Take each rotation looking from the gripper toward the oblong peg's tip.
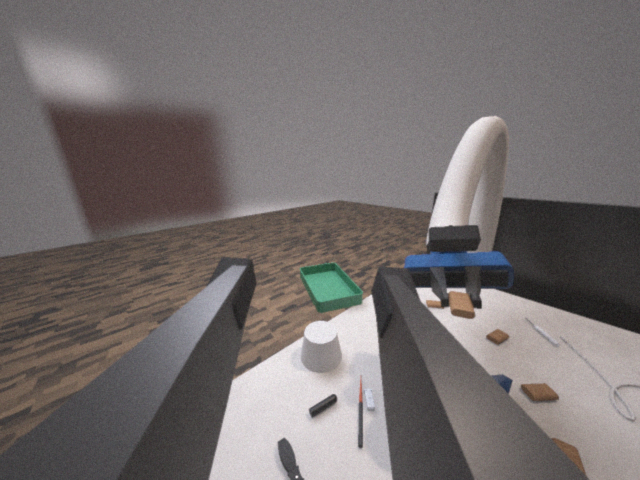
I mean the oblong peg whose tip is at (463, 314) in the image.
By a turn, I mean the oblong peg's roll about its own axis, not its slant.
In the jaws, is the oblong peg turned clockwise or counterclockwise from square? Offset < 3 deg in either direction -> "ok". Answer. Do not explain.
Counterclockwise

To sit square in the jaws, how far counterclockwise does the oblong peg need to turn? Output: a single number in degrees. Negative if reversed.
-11
